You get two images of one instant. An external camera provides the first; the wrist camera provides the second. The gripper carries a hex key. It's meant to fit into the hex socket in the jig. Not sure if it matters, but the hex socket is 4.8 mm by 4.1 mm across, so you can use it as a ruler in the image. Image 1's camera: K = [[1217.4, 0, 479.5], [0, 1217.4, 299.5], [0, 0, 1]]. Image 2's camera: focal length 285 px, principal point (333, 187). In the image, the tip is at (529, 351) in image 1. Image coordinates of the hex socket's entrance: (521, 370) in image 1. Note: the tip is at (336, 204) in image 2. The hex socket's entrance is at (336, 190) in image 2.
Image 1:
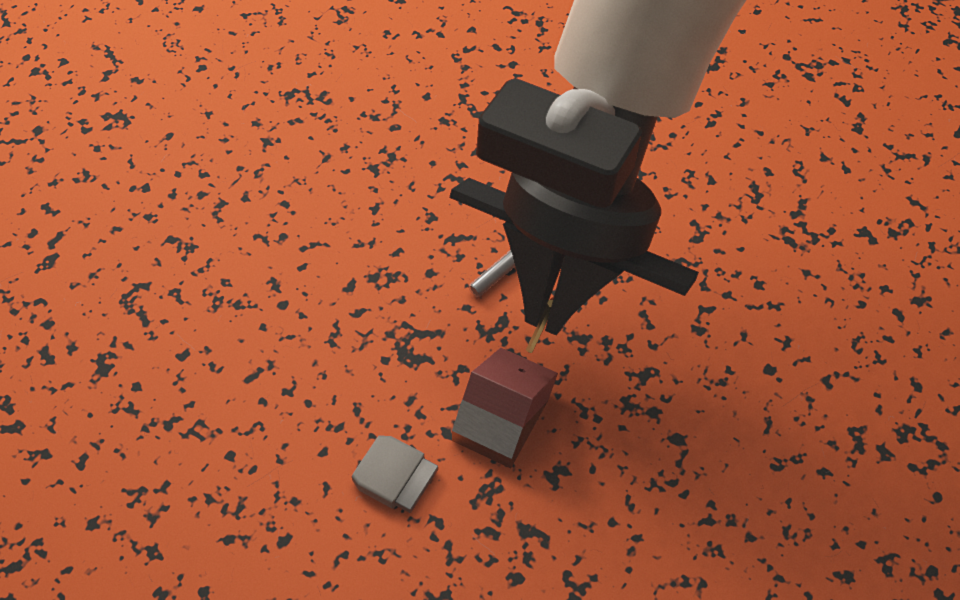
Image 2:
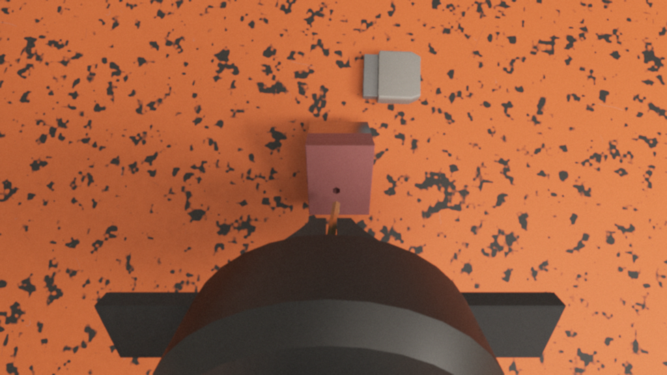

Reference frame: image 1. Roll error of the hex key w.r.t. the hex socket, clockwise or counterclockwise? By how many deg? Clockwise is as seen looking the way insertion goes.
Unclear from this view: somewhere between 18 deg clockwise and 18 deg counterclockwise. A closer look or another angle would help.

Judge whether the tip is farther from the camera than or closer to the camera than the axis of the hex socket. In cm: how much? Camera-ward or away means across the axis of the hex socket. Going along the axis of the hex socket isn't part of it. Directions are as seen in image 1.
Farther, 0.1 cm

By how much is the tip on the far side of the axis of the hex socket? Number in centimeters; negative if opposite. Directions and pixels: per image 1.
0.1

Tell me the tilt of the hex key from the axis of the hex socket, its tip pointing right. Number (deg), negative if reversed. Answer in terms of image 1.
-6

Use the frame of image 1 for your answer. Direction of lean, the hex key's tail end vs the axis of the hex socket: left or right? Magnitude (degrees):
Right, 6 deg
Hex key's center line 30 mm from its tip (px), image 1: (551, 305)
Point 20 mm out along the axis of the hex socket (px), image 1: (532, 338)
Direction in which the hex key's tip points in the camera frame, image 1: [-0.38, 0.84, 0.38]
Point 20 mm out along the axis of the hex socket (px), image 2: (336, 211)
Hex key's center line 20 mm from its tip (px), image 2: (332, 228)
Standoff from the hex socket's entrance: 1.2 cm
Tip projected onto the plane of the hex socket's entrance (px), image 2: (336, 192)
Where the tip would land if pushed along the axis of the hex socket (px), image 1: (522, 370)

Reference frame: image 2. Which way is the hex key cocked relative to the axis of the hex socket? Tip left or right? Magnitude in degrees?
Right, 6 deg

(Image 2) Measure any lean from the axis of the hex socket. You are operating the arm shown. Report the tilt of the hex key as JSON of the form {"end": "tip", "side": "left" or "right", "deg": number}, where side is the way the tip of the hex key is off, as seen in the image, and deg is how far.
{"end": "tip", "side": "right", "deg": 6}

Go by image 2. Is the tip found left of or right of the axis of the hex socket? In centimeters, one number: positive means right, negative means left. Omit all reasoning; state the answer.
0.0
